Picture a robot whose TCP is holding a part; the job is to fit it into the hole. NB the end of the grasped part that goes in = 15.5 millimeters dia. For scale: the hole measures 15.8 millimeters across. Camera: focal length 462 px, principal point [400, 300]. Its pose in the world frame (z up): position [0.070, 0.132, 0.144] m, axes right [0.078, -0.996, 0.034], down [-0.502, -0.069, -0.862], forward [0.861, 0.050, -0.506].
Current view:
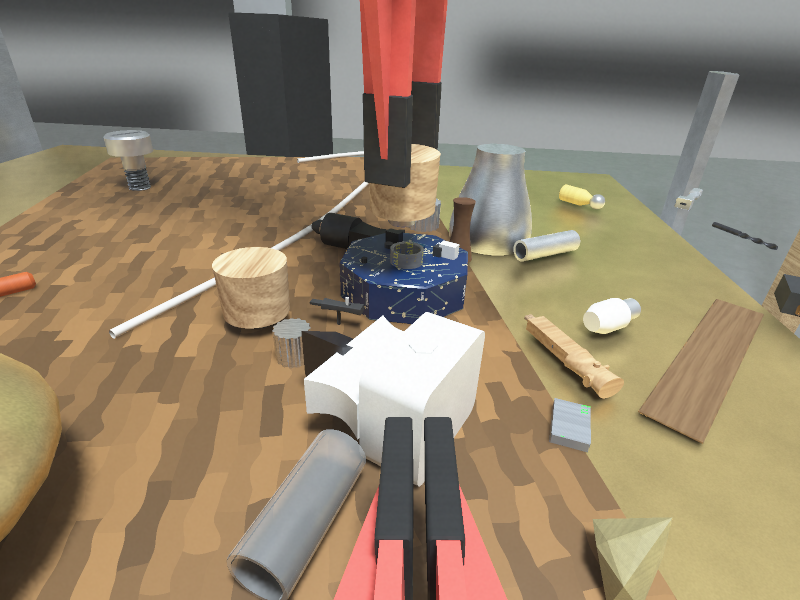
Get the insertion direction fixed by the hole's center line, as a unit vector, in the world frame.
[0.00, 0.00, -1.00]
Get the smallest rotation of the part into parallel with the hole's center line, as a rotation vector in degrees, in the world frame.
[1, 2, 0]
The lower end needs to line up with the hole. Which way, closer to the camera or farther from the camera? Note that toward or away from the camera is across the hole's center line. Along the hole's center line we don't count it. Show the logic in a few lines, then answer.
Lower end at [402, 221], hole at [407, 248]
Gap along the axis ≈ 19.0 mm
Pushed straight in, it lands at [400, 253]
Its miss has a component of 5.4 px closer to the camera
Scale that way ≈ 0.72 px/mm
Offset = 5.4 / 0.72 = 7.5 mm
So: farther
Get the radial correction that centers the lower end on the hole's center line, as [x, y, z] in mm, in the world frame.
[7.7, -3.0, 0.0]
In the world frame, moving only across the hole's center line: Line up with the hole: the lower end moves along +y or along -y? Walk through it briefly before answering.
Move right ≈ 3.4 mm, along [0.05, -1.00, 0.00]
Move farther from the camera ≈ 7.6 mm, along [1.00, 0.05, 0.00]
y: 3.4 × -1.0 + 7.6 × 0.05 = -3.0 mm
So: -y
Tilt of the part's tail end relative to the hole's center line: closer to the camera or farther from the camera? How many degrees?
2° closer
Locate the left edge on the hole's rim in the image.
[393, 247]
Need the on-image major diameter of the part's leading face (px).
27
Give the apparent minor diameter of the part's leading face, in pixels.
11
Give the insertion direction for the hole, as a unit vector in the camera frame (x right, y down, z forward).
[-0.03, 0.86, 0.51]
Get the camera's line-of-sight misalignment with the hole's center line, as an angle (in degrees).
66
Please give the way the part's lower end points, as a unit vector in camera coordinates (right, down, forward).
[-0.02, 0.84, 0.54]
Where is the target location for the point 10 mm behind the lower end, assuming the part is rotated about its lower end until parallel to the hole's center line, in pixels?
[402, 204]
